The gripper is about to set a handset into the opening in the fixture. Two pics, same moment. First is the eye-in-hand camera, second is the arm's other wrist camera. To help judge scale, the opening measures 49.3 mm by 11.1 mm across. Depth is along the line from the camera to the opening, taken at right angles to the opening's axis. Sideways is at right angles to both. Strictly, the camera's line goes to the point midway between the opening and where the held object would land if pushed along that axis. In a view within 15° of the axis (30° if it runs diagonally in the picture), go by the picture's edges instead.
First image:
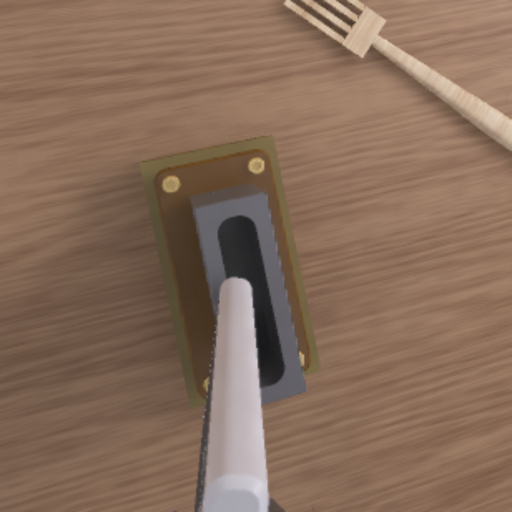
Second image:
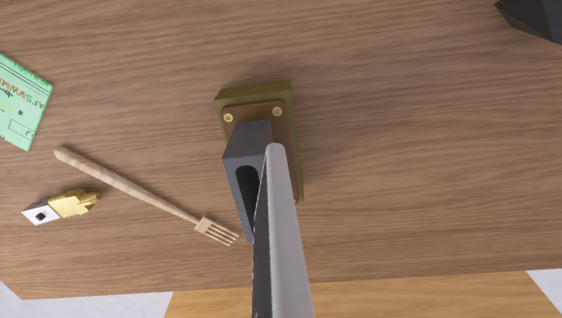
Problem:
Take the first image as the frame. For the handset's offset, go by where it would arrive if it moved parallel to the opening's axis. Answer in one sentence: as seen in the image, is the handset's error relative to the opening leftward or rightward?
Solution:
Its error is leftward.
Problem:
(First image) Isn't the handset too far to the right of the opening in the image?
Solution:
No
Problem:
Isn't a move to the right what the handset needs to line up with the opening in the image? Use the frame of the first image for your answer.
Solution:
Yes
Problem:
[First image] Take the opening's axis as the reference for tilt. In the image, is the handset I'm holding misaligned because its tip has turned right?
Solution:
Yes
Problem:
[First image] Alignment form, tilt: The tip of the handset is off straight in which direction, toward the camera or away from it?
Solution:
The tip is off straight by 2° toward the camera.
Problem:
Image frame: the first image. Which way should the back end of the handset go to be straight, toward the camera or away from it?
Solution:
Toward the camera, by 2°.
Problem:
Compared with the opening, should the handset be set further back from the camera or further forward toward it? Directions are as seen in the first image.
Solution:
Further forward
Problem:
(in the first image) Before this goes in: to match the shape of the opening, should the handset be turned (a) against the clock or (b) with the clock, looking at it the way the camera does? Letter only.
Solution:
a
